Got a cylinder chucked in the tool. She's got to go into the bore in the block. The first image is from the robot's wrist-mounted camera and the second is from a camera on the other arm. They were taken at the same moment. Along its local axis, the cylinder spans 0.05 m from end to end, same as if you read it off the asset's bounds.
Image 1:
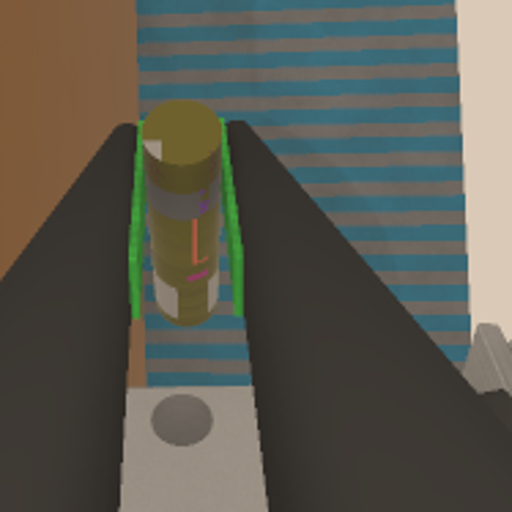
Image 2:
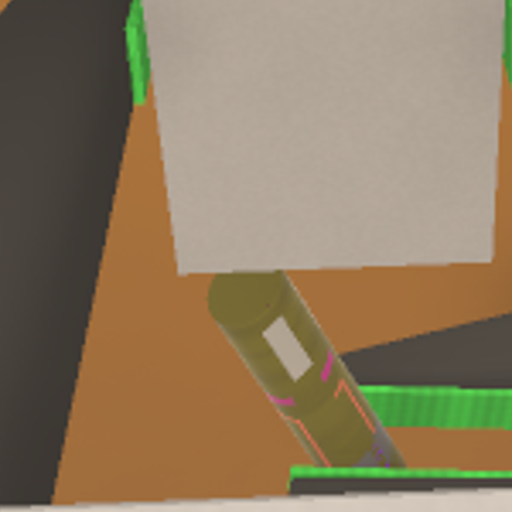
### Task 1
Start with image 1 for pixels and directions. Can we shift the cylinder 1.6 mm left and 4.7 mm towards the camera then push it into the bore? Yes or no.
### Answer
No. Tilt the cylinder's rear end 21° away from the camera, pivoting on its leading end. Then make that move, and guide it straight in.
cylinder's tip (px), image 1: (186, 296)
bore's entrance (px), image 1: (181, 419)
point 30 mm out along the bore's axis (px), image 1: (177, 297)
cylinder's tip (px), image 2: (244, 286)
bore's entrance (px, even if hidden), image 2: (267, 140)
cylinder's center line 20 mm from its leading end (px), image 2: (300, 370)
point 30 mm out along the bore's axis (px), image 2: (279, 295)
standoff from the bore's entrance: 25.7 mm
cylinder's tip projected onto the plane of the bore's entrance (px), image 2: (231, 151)
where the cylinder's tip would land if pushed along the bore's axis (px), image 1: (189, 398)
